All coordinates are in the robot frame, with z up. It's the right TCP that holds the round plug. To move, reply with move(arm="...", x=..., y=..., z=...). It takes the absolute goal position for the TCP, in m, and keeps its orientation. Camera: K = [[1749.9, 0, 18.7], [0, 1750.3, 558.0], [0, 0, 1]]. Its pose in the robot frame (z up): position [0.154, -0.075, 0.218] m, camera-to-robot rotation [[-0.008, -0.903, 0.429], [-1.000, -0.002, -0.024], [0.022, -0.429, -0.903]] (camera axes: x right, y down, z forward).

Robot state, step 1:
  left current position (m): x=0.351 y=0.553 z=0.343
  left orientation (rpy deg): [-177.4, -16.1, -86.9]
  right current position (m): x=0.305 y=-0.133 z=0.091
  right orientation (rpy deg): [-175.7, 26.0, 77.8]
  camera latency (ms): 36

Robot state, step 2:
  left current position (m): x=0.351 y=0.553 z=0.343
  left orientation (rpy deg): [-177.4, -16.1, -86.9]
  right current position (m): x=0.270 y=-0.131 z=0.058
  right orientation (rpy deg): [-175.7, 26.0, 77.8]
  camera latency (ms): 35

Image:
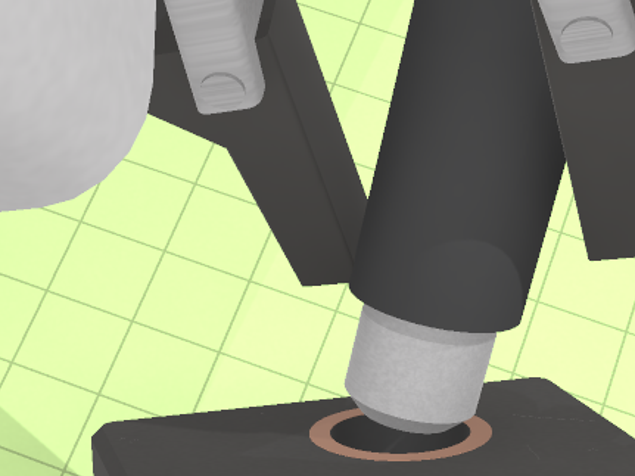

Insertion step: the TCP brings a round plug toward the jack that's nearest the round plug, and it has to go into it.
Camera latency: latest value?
35 ms

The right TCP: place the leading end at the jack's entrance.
move(arm="right", x=0.268, y=-0.130, z=0.058)
